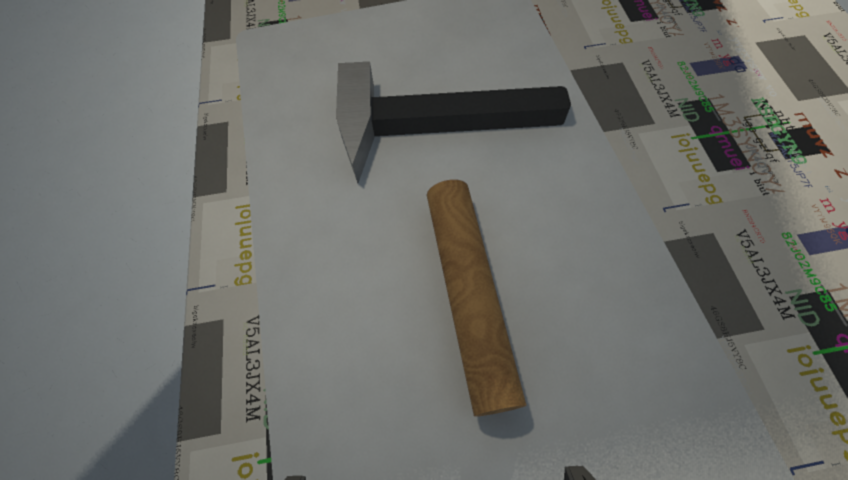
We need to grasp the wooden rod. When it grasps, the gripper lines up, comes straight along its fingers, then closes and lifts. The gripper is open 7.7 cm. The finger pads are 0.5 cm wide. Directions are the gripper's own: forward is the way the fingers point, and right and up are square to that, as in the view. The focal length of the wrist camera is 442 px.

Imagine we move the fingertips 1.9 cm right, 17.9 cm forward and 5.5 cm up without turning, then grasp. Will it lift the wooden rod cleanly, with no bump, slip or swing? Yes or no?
No

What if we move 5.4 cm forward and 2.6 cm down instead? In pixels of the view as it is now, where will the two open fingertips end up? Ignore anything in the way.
(344, 425) and (521, 419)
